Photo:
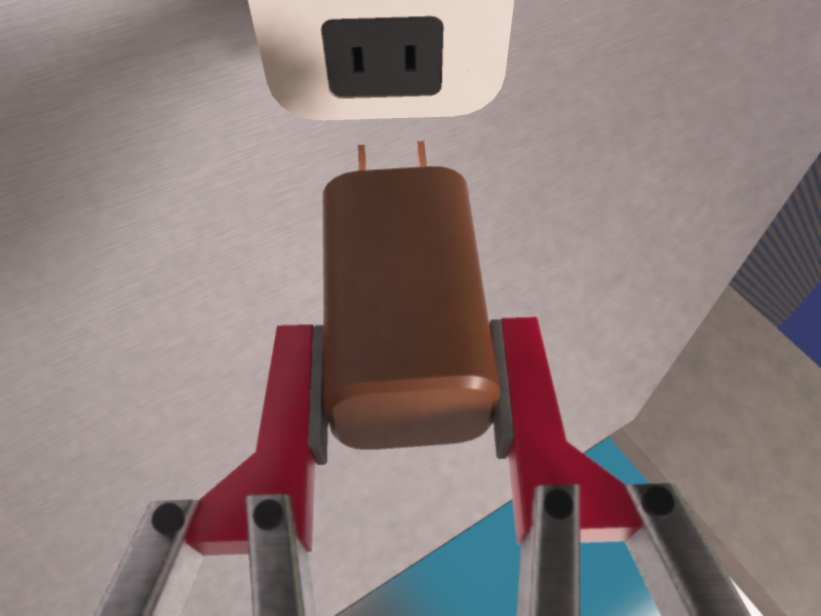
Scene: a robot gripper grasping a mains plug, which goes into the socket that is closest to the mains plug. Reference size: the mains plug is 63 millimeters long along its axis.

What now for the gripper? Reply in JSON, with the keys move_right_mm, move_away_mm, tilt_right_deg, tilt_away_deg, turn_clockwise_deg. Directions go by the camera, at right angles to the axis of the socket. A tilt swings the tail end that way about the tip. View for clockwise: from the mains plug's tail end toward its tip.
{"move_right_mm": -1.3, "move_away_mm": 0.1, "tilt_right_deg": -2, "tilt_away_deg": 0, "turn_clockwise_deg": 0}

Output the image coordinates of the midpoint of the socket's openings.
(383, 59)

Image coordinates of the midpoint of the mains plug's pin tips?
(391, 152)

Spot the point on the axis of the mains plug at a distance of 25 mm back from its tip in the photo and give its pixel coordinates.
(398, 243)

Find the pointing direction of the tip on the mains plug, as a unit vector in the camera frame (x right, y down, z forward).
[-0.07, -0.84, 0.54]

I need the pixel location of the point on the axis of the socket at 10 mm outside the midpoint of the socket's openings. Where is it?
(384, 87)

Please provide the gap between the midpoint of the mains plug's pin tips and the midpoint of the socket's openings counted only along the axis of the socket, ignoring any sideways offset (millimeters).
31.2

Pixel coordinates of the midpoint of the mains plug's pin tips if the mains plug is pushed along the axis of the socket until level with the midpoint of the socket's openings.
(389, 59)

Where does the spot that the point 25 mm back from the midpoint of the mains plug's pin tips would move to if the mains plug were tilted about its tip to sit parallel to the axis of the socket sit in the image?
(393, 243)
